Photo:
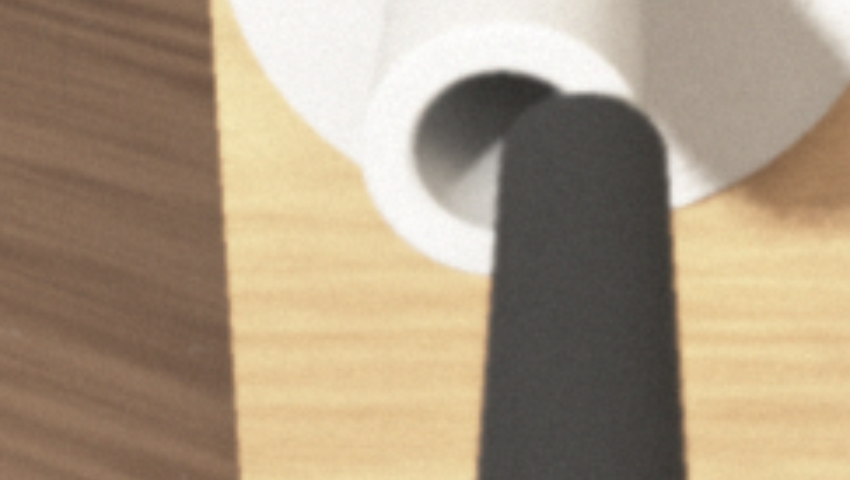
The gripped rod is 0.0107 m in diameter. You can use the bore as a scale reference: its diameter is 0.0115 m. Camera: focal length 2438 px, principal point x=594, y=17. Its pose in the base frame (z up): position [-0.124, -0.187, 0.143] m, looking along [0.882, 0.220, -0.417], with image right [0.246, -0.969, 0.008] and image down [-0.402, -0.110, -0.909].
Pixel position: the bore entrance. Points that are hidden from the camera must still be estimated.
x=504, y=156

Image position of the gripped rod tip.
x=584, y=159

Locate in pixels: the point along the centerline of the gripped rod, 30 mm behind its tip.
x=582, y=435

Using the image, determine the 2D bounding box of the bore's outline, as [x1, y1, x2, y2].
[413, 74, 594, 235]

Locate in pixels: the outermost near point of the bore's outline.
x=506, y=74

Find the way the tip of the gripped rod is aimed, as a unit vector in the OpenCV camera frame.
[0.00, -0.42, 0.91]

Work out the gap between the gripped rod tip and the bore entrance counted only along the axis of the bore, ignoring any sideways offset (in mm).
1 mm

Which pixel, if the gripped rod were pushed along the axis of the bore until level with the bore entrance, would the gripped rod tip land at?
x=584, y=150

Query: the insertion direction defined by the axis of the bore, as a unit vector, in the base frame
[0.97, 0.25, 0.00]

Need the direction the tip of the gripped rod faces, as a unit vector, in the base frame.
[0.97, 0.25, 0.00]

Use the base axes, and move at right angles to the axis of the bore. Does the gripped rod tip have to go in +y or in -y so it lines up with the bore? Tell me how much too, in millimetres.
+y, 5 mm

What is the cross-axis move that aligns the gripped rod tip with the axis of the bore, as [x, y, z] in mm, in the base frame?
[-1.2, 4.9, -0.4]

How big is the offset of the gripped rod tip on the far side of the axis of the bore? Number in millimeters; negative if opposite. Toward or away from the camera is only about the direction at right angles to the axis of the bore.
-1
